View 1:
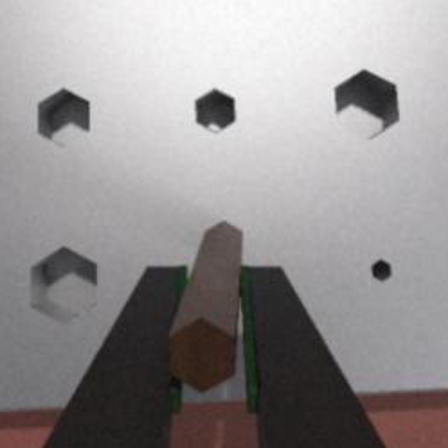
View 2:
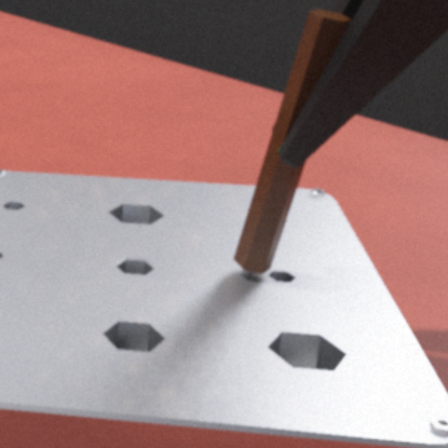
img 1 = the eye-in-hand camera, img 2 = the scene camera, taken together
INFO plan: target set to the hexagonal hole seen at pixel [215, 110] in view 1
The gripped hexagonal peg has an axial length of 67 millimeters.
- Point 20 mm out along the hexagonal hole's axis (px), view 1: [215, 97]
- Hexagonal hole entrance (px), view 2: [135, 265]
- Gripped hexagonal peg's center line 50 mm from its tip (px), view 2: [308, 85]
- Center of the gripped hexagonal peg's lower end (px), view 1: [224, 242]
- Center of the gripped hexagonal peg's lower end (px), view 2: [251, 264]
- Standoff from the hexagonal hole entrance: 3 mm
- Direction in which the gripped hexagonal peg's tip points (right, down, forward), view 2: [-0.17, 0.91, 0.37]

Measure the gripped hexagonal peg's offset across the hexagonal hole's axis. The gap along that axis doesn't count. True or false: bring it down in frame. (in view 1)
False

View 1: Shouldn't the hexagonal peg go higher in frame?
Yes
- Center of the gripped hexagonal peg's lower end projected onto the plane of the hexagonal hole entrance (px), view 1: [223, 241]
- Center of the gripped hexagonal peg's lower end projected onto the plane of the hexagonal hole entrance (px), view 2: [250, 273]

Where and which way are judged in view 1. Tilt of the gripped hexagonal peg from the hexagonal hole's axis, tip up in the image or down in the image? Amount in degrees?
Up, 10°

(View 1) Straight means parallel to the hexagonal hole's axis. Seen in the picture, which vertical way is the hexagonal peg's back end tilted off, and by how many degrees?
Down, 10°
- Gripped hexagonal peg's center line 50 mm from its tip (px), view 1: [210, 313]
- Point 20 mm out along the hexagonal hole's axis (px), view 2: [139, 195]
